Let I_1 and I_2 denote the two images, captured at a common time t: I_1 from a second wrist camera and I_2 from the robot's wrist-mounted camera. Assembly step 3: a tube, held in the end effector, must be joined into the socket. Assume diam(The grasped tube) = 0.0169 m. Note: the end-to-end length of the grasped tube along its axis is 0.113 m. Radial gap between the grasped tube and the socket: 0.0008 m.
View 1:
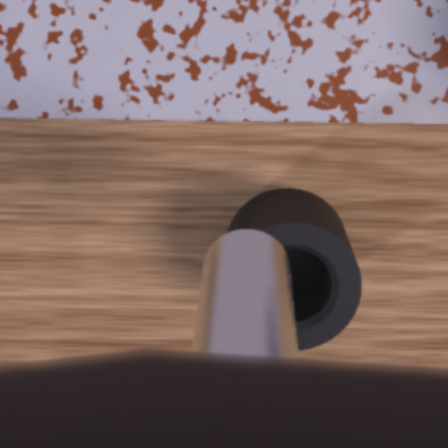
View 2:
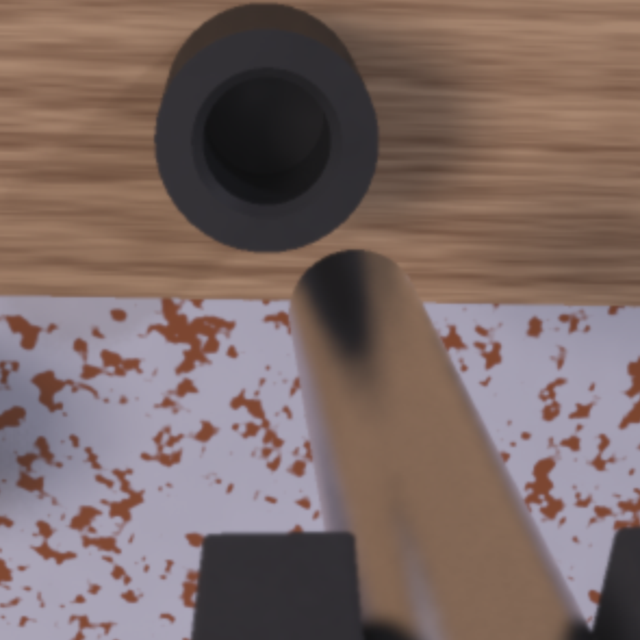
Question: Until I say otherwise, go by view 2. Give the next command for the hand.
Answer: Swing the tube's back end 3 degrees down in the image, pivoting on its tip. Move the tube 10.6 mm left and 15.8 mm up in the image. Then push it straight in.
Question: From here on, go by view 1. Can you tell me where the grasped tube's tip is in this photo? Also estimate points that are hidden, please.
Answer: [246, 269]
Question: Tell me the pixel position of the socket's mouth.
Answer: [292, 288]
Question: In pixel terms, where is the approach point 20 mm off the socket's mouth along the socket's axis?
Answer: [298, 325]
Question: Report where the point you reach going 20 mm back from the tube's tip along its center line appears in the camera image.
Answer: [245, 318]
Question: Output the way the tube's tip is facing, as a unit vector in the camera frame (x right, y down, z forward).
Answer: [0.02, -0.38, 0.92]
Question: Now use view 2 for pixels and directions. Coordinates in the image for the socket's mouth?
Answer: [267, 144]
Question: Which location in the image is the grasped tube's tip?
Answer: [353, 313]
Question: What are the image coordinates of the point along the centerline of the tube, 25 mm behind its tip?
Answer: [373, 373]
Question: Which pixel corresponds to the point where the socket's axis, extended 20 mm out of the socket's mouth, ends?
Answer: [269, 178]
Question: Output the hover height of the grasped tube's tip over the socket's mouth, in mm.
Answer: 27.9
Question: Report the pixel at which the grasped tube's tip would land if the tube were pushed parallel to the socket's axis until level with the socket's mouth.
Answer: [339, 250]
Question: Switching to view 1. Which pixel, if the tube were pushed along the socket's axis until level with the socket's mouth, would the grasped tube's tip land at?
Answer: [245, 224]
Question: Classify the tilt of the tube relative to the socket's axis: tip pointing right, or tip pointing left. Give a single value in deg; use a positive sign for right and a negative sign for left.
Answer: 1
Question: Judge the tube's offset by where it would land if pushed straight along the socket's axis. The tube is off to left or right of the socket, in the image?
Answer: Left
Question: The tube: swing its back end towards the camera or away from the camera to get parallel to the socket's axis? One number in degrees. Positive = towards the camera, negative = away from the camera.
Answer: 3
